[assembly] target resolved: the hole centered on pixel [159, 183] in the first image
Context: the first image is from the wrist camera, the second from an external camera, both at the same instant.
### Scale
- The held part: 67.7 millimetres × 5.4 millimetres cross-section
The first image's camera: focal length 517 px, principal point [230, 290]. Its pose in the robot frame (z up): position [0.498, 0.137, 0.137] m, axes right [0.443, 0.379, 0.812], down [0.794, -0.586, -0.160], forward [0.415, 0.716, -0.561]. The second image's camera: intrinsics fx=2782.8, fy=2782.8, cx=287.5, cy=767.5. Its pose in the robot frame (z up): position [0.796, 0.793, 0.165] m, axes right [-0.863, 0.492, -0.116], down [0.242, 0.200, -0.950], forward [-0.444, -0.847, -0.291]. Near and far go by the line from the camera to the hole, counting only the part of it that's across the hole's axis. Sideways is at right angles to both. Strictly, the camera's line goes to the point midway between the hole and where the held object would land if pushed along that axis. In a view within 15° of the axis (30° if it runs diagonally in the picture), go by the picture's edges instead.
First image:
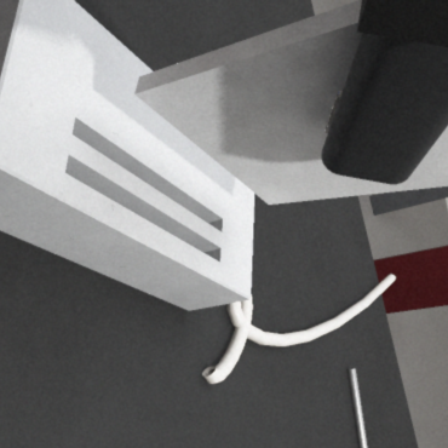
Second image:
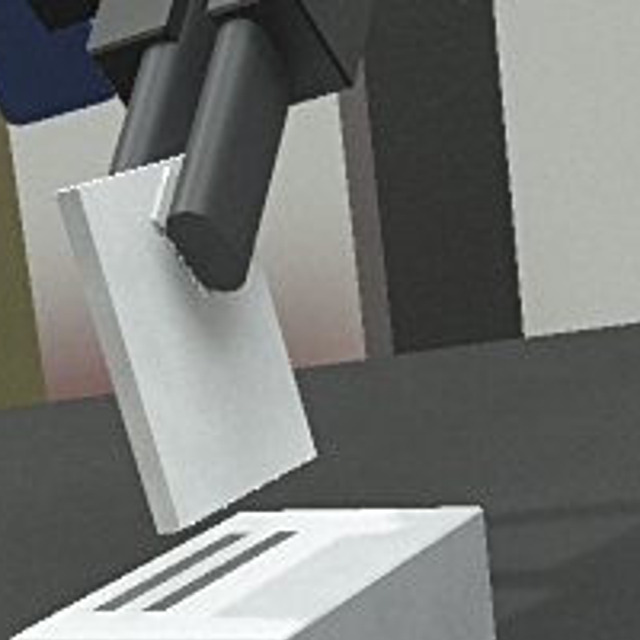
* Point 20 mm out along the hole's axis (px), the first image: [209, 164]
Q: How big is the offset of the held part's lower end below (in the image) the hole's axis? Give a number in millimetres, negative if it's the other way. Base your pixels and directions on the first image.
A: -3
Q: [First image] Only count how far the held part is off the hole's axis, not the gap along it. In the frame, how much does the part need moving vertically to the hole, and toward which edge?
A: 3 mm, toward the bottom edge
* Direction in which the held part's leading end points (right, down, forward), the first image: [-0.79, -0.01, 0.61]
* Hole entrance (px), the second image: [224, 569]
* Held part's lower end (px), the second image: [241, 494]
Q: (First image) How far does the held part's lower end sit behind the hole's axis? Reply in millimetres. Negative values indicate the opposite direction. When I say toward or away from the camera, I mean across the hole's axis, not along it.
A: 9
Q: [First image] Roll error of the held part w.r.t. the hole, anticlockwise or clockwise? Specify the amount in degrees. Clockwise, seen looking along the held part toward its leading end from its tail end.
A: 0°
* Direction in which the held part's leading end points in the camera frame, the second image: [0.28, 0.94, 0.21]
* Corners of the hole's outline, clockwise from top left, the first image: [75, 116], [223, 218], [222, 232], [72, 134]
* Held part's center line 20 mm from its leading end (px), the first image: [266, 140]
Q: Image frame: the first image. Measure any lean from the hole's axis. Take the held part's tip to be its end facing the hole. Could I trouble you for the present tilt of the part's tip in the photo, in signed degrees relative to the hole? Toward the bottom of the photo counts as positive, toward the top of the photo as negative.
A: -8°
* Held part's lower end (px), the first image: [213, 150]
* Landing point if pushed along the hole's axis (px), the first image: [171, 167]
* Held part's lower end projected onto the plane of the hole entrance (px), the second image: [251, 574]
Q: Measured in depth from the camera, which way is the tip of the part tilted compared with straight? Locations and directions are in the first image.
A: Away from the camera
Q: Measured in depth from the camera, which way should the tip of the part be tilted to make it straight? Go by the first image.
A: Toward the camera
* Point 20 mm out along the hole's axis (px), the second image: [213, 478]
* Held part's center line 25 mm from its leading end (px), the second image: [207, 380]
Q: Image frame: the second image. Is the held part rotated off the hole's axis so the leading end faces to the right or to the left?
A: Right
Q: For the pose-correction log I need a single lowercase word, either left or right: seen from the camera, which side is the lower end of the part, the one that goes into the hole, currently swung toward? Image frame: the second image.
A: right
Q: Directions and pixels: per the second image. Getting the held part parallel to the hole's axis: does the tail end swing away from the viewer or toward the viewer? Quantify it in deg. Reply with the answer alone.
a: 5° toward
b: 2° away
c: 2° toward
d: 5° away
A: a
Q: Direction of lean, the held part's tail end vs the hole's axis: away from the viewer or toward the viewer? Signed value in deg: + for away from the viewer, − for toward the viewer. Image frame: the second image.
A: 5
